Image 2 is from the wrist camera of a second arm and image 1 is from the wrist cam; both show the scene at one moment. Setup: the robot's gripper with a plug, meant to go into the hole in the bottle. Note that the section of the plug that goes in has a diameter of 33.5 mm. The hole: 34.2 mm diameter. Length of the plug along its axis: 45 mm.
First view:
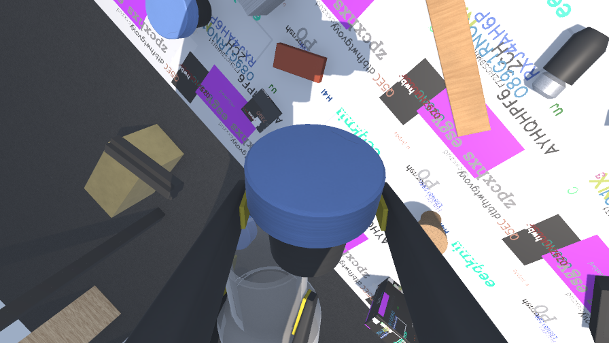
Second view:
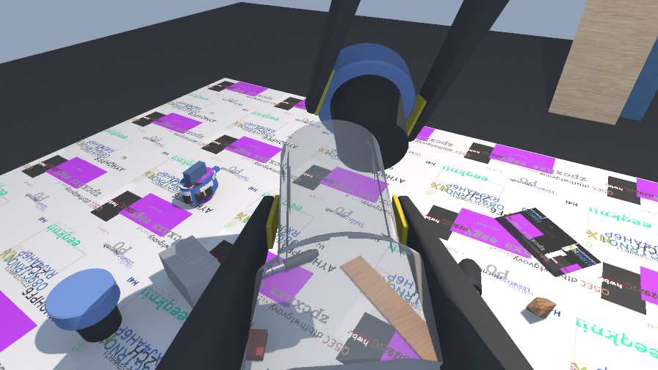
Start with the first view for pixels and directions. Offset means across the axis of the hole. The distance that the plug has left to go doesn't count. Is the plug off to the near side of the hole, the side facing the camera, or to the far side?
near

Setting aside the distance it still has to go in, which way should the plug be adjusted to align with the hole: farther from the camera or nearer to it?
Farther
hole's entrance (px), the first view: [264, 248]
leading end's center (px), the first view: [306, 245]
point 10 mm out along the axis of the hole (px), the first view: [263, 233]
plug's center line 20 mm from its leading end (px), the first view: [310, 212]
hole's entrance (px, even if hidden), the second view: [330, 157]
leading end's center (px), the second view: [372, 148]
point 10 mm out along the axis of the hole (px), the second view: [328, 140]
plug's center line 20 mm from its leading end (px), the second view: [367, 118]
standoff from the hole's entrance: 8.3 mm
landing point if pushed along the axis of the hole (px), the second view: [375, 162]
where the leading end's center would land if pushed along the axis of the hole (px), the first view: [306, 257]

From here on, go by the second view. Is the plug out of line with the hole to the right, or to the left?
right

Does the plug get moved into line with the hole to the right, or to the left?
left

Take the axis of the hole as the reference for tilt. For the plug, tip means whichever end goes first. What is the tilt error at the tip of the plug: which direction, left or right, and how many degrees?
Left, 2°
